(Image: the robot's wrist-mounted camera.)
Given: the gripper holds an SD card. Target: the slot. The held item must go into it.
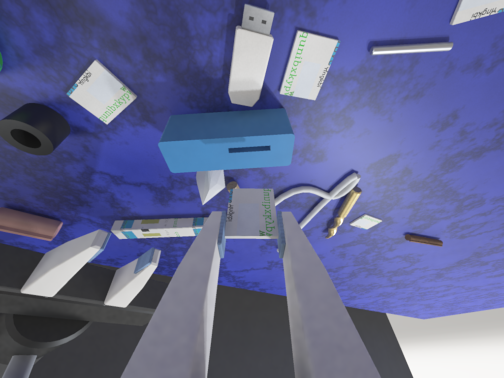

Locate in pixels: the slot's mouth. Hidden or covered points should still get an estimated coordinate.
[249, 149]
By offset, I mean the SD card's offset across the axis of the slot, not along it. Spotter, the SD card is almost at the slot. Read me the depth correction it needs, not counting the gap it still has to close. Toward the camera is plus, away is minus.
+10.0 mm
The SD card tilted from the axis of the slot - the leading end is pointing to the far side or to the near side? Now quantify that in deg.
Far side, 7.7 degrees
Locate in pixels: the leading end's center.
[251, 189]
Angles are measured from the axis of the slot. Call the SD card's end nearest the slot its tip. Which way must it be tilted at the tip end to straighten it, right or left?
left
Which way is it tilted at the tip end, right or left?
right
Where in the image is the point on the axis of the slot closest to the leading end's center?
[251, 177]
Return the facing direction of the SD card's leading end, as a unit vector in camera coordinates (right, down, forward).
[0.00, -0.66, 0.75]
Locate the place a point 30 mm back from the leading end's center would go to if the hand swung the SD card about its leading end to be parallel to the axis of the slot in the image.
[255, 238]
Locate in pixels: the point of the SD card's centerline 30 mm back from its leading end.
[251, 233]
